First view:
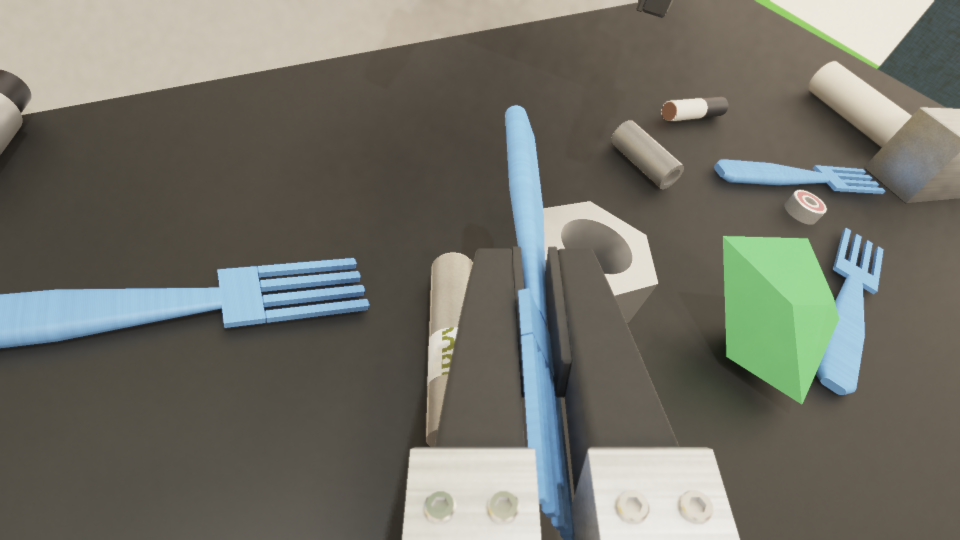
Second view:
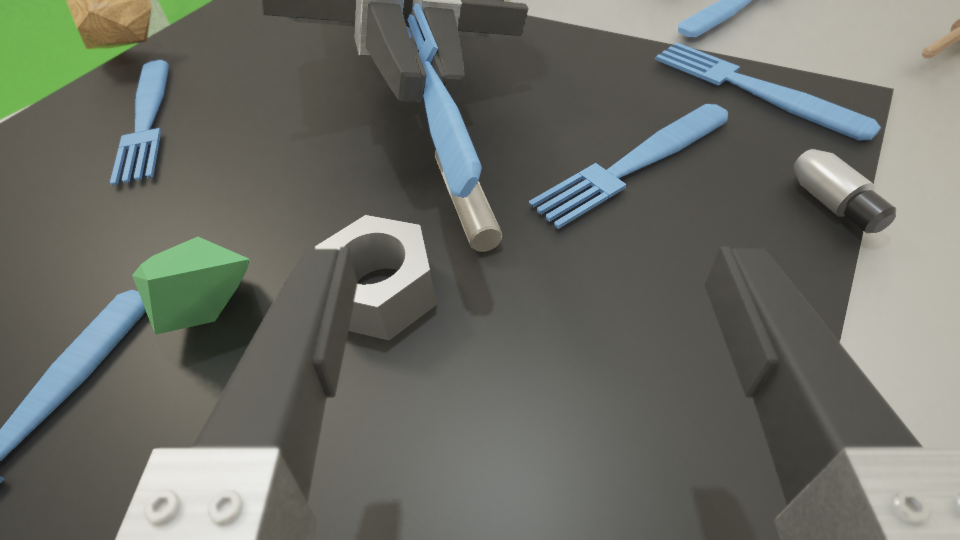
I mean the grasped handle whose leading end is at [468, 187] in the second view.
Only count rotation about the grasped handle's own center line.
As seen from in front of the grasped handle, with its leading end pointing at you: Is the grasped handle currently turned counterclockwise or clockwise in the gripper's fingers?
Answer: Clockwise
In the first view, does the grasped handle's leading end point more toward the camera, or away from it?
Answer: Away
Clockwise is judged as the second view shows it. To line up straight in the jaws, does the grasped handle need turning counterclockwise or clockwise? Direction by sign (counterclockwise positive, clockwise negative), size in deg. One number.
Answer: +20.0
